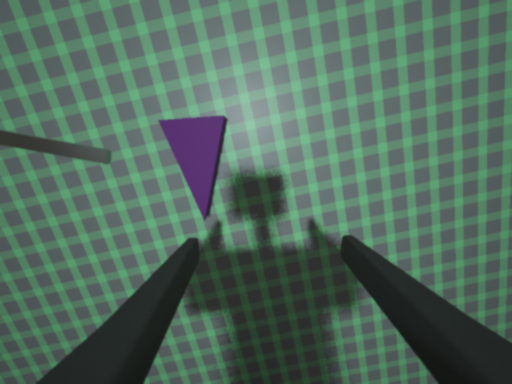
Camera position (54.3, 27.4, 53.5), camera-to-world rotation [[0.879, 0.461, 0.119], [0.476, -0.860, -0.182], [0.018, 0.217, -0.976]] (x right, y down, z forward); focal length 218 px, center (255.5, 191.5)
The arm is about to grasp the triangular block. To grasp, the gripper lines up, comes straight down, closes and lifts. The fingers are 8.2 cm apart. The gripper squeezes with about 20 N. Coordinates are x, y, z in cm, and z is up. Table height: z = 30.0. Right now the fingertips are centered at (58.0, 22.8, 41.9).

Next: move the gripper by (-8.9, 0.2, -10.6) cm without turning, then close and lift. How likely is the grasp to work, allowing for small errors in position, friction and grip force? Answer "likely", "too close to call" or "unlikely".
likely

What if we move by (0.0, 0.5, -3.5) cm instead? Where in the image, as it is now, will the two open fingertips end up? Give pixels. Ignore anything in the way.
(213, 219) and (325, 218)

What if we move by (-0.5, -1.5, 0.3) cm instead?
(178, 268) and (321, 266)

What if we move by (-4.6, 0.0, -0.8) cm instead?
(130, 207) and (270, 205)

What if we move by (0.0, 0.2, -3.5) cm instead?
(211, 223) and (323, 221)
